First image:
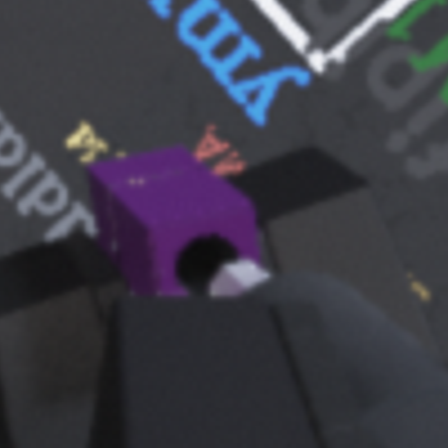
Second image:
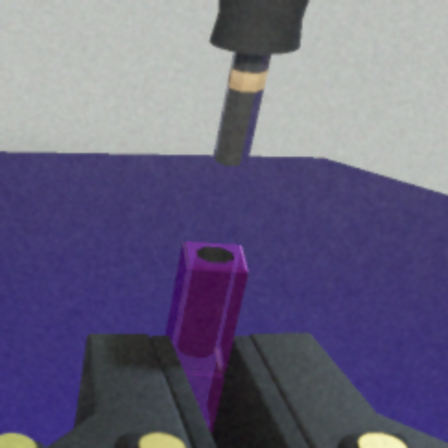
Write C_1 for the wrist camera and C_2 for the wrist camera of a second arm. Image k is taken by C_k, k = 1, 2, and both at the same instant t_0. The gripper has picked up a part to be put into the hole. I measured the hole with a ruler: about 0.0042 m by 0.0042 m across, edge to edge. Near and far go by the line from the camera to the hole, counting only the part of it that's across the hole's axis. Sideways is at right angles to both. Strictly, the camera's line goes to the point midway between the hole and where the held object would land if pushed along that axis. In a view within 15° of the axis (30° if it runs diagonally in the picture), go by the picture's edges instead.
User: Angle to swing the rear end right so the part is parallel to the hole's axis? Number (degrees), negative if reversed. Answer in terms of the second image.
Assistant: 0
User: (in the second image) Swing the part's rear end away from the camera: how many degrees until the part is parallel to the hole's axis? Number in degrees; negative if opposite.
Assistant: 0
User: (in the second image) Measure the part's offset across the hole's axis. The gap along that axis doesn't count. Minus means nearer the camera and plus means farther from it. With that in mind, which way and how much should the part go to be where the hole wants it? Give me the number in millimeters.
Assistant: -0.9 mm
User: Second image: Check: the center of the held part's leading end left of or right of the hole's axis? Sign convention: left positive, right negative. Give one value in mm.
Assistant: 0.5
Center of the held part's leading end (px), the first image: (239, 290)
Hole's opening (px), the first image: (207, 266)
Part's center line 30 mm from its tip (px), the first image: (372, 417)
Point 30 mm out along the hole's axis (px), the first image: (324, 378)
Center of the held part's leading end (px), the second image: (230, 160)
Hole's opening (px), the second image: (215, 254)
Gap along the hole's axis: 11.4 mm
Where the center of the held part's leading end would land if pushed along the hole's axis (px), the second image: (211, 251)
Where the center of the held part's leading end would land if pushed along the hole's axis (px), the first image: (200, 253)
